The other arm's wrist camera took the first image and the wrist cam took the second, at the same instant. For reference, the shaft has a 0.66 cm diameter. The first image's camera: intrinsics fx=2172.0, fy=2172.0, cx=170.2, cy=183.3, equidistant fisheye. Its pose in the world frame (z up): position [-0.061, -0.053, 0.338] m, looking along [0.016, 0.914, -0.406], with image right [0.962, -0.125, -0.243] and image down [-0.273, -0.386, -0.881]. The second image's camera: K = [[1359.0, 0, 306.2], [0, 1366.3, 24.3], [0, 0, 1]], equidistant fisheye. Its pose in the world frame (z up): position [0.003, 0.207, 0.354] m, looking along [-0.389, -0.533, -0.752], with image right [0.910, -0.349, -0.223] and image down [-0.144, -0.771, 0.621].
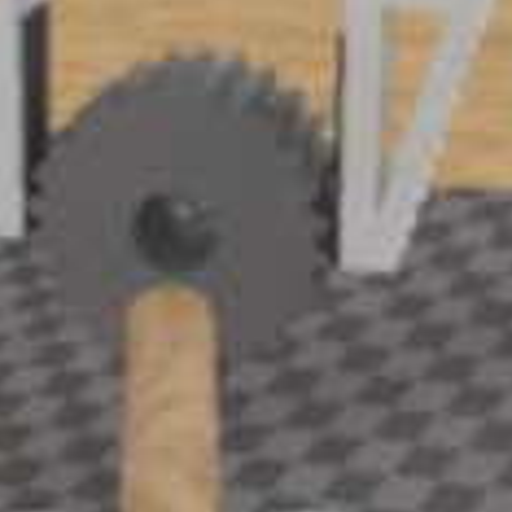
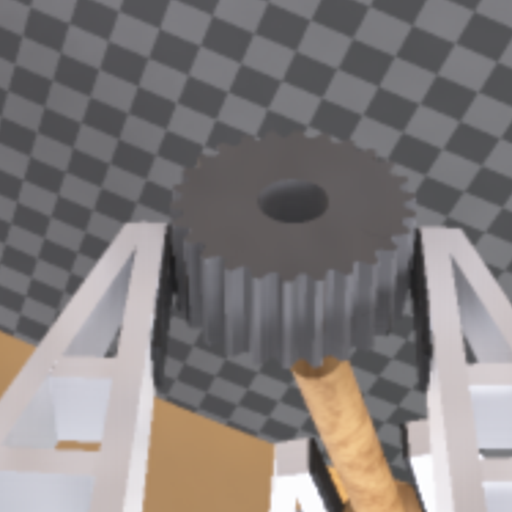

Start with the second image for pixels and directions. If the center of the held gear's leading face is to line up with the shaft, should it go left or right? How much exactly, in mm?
0 mm
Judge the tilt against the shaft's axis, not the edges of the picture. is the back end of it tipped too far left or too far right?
right
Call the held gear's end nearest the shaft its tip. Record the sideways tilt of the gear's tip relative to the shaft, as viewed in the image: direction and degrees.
Left, 17°
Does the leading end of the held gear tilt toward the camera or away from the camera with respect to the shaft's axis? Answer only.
Toward
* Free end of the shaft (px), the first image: (170, 322)
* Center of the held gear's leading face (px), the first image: (175, 233)
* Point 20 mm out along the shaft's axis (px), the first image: (170, 191)
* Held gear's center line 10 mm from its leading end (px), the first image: (203, 194)
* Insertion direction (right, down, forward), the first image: [0.00, 0.50, -0.87]
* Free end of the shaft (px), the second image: (316, 355)
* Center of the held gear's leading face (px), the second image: (291, 285)
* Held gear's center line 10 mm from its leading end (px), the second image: (293, 213)
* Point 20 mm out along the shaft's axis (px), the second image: (273, 250)
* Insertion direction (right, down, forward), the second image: [0.23, 0.73, 0.65]
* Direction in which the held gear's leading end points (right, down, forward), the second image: [-0.02, 0.86, 0.51]
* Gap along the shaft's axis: 13 mm
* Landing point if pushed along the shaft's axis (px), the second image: (319, 353)
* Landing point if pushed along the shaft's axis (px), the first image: (175, 323)
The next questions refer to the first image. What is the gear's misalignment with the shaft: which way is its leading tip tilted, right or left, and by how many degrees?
Left, 14 degrees
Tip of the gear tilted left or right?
Left
